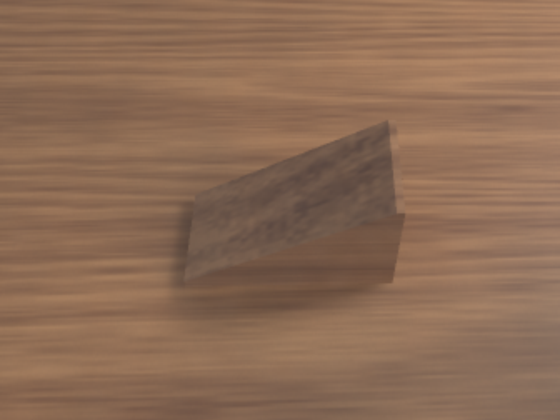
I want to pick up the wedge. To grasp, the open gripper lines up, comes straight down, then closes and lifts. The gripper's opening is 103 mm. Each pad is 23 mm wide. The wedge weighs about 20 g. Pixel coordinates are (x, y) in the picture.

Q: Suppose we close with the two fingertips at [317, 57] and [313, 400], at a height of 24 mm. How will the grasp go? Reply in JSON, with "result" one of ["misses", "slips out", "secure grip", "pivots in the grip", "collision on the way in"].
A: {"result": "secure grip"}
